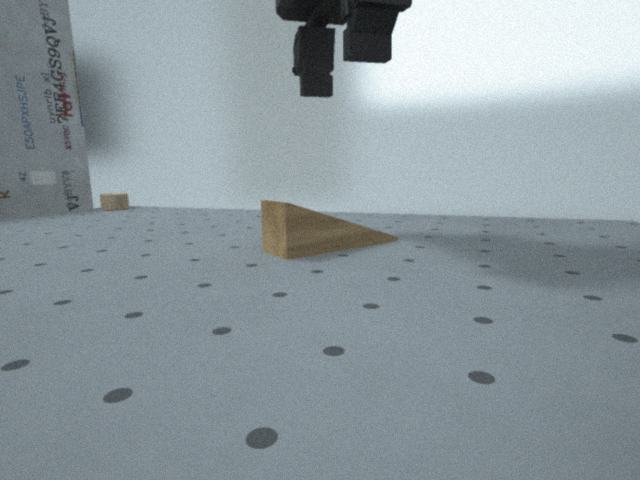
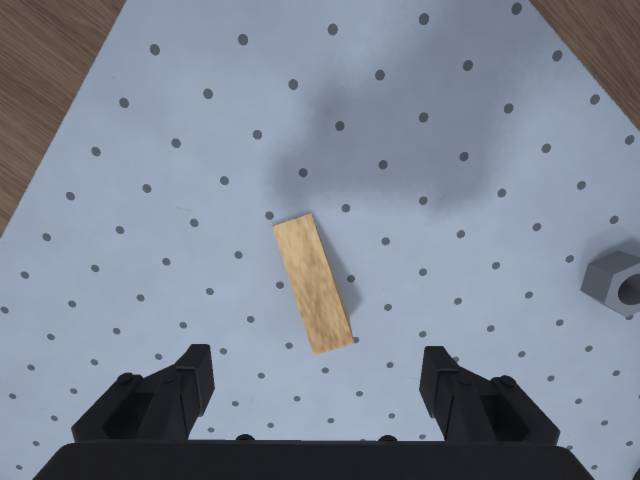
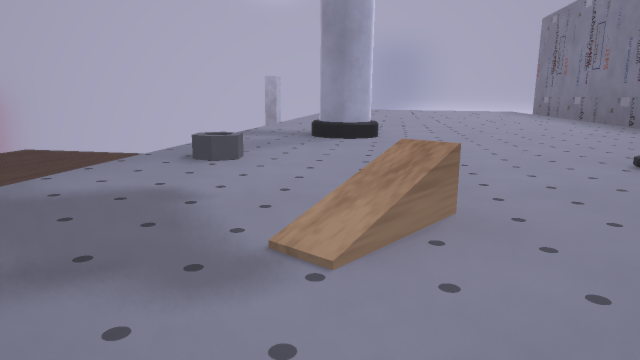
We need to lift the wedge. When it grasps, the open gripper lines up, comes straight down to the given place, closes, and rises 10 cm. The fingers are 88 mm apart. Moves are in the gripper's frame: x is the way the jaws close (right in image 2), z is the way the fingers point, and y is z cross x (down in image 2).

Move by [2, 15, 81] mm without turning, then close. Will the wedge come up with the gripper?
No.
